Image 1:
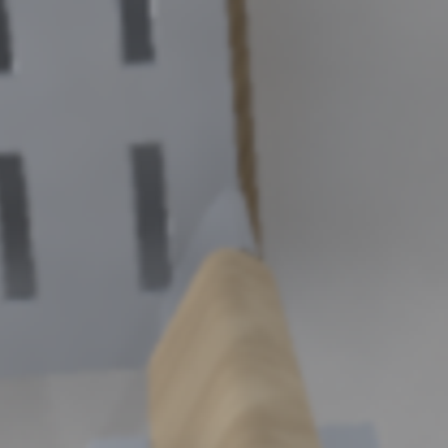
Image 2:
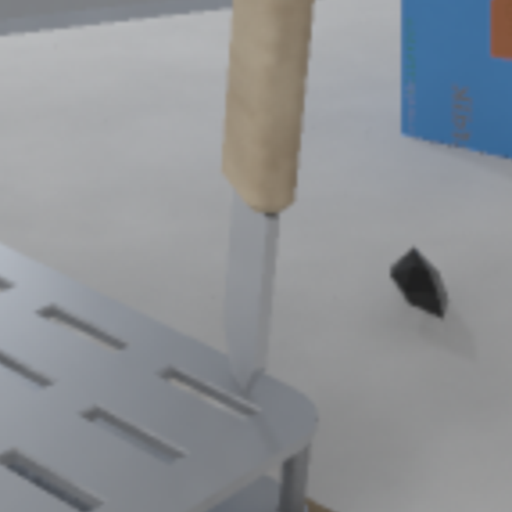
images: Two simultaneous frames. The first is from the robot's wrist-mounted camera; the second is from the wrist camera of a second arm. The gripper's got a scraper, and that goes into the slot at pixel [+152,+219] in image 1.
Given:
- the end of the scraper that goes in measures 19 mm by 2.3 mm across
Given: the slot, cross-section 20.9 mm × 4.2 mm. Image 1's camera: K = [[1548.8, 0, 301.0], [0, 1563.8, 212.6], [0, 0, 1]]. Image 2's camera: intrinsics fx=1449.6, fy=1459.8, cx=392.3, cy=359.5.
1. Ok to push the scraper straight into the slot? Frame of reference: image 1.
No. Swing the scraper's back end 2° left, pivoting on its leading end. Turn it 32° counterclockwise, as seen from its back end. Move the scraper 6.7 mm left and 1.5 mm towards the camera. Then slide it straight in.
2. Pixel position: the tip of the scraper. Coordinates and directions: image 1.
[199, 234]
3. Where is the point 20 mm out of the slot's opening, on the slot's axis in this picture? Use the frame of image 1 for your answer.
[146, 264]
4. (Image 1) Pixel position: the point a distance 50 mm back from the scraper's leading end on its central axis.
[216, 360]
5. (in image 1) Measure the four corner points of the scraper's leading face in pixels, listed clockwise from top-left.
[208, 208], [216, 212], [190, 259], [182, 256]
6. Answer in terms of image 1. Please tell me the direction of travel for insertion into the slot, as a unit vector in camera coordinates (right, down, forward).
[-0.06, -0.27, 0.96]
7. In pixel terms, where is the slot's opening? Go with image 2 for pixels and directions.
[207, 391]
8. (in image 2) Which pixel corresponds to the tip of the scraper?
[240, 382]
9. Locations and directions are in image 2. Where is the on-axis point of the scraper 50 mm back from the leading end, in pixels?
[262, 123]
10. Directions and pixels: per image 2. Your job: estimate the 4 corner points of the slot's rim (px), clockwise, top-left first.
[157, 374], [173, 365], [258, 409], [243, 418]
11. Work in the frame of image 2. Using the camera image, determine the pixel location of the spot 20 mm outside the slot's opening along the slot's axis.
[212, 294]
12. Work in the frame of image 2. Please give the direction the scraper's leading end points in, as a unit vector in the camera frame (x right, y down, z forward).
[-0.12, 0.88, 0.46]
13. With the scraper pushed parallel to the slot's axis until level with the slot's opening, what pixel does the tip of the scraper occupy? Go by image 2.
[240, 383]
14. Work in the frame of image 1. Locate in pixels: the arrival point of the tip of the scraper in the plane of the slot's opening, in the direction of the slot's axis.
[199, 233]
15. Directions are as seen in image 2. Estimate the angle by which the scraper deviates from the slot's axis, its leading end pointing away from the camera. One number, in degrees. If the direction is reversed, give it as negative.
-2
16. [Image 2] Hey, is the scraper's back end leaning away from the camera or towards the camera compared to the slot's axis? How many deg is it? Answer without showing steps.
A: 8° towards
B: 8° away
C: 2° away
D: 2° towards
C
